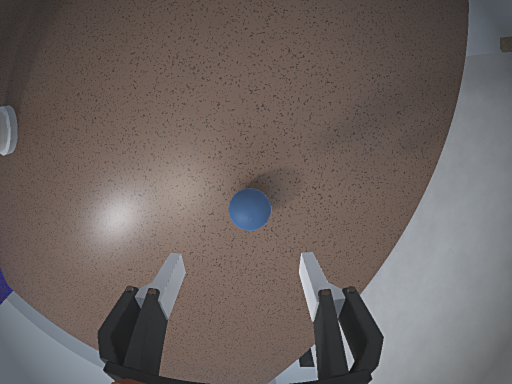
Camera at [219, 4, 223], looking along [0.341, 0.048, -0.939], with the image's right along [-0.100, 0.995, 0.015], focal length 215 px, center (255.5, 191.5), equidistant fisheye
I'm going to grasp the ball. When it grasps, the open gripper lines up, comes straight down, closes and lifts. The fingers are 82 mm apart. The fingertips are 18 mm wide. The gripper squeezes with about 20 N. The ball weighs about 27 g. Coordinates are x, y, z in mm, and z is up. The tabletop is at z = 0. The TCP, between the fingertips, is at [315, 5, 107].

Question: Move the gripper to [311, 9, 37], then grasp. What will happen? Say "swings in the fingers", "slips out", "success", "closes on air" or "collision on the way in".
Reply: slips out

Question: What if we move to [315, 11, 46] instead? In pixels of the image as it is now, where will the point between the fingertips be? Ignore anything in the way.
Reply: [250, 223]

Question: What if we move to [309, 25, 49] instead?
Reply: [266, 220]
